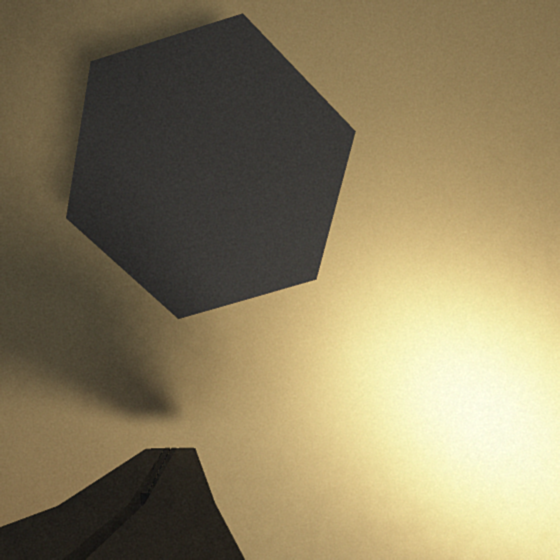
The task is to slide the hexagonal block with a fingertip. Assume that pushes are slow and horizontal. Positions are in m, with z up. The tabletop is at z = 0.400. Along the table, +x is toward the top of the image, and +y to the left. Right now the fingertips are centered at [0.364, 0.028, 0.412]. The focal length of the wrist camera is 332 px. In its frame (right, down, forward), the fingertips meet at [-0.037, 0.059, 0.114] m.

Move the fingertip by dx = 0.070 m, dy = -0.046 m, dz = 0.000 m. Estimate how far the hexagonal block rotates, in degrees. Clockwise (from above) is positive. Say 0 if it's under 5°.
-19
